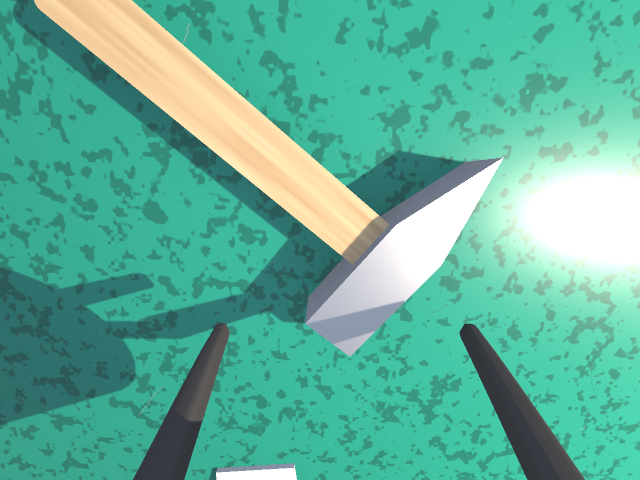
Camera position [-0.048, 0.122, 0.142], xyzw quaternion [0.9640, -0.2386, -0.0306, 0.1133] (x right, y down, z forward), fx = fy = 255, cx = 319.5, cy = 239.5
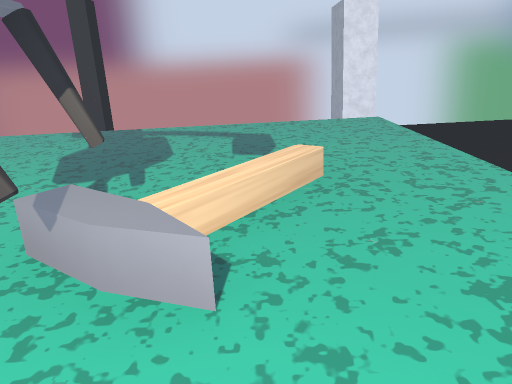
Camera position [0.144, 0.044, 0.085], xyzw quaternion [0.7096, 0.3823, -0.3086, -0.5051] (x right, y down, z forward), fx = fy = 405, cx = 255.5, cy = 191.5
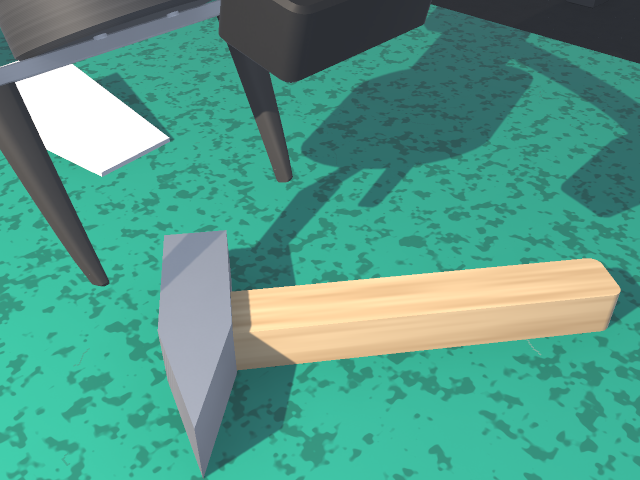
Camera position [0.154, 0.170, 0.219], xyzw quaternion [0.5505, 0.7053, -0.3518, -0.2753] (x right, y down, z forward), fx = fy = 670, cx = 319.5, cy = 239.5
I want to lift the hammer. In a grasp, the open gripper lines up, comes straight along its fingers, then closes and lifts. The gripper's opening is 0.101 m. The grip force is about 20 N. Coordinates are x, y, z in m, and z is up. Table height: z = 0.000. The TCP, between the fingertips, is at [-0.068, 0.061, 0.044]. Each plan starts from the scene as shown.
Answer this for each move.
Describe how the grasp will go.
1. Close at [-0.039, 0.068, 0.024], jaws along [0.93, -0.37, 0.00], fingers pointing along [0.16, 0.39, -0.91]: It swings in the fingers, since they grip too far from its center of mass.
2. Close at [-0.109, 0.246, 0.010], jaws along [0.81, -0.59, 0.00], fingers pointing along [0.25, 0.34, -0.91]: A finger catches its edge, and pushes it aside.
